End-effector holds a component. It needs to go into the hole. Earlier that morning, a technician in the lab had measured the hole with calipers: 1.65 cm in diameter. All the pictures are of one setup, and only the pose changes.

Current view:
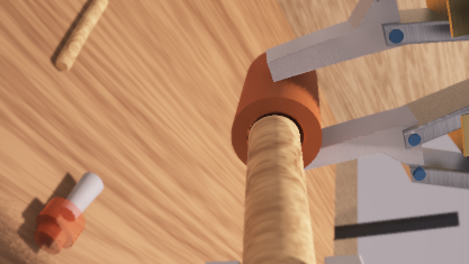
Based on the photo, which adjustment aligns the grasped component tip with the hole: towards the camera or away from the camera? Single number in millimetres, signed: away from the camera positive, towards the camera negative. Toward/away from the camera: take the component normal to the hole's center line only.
1.5
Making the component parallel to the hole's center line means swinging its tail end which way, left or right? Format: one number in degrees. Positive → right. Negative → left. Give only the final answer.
-4
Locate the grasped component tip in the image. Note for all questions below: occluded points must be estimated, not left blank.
[274, 134]

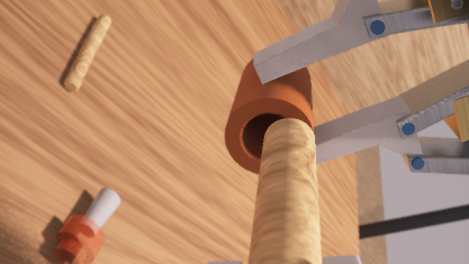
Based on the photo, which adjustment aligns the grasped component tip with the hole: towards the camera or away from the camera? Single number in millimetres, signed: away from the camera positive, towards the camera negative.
2.4
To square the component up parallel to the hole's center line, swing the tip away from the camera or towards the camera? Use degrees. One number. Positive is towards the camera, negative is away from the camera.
1
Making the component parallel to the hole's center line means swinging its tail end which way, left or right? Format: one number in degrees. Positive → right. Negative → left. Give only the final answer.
0
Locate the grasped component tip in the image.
[289, 137]

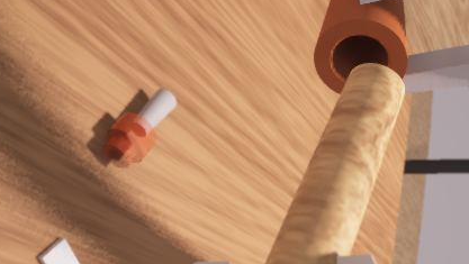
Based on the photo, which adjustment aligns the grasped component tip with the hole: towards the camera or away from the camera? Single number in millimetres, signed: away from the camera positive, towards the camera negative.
3.2
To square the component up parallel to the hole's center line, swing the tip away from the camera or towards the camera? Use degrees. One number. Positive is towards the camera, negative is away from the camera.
-12
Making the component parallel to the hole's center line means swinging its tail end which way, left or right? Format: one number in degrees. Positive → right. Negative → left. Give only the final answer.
12
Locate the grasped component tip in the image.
[378, 80]

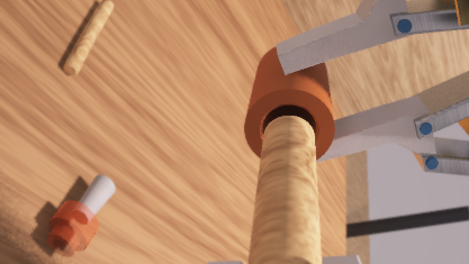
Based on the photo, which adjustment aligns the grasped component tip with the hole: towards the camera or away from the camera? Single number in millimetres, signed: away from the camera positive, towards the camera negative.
0.0
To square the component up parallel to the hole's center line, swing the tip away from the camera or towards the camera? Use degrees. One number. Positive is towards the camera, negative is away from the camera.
0
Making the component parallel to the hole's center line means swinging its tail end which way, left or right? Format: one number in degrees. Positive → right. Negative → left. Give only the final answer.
0
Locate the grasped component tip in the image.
[289, 134]

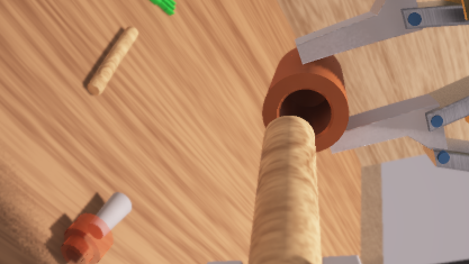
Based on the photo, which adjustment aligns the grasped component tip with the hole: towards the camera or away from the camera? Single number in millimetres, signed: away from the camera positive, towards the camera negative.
-3.1
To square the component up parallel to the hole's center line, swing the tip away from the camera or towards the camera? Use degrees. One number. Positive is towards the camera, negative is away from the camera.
-6
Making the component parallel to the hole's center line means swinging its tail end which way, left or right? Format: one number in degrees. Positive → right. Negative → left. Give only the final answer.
-3
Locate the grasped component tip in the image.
[289, 134]

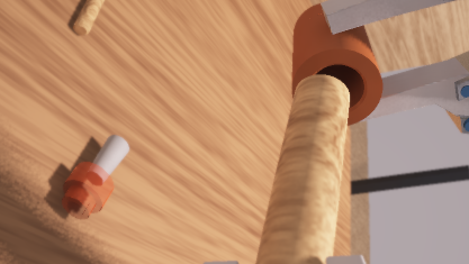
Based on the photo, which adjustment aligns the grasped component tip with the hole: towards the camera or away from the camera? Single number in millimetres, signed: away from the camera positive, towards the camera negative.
5.7
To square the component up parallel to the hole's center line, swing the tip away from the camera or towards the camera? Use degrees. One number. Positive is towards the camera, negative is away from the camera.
-8
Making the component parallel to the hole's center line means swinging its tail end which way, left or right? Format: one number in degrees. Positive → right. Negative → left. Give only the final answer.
10
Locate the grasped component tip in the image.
[323, 91]

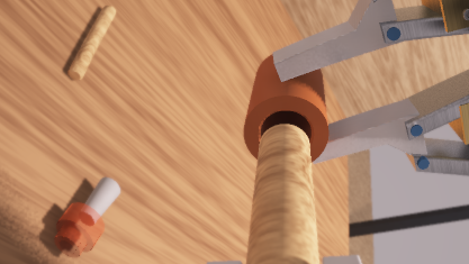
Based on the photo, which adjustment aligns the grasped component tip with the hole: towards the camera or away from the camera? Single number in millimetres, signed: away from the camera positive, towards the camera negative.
2.1
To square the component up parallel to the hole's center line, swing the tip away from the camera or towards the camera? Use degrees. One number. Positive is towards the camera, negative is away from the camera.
3
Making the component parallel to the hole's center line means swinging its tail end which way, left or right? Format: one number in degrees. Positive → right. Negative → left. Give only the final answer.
-1
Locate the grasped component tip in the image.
[284, 143]

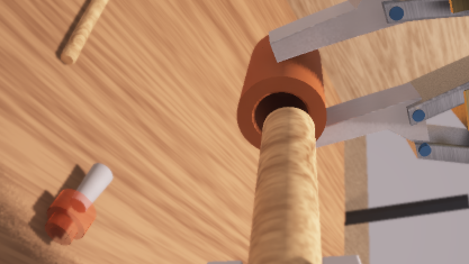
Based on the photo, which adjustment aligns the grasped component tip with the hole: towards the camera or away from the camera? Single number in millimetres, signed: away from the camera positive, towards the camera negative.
0.3
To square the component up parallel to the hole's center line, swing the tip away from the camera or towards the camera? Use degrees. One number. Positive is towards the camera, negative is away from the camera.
-1
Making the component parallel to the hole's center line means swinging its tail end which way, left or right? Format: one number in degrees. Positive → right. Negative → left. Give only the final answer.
0
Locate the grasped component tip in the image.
[288, 125]
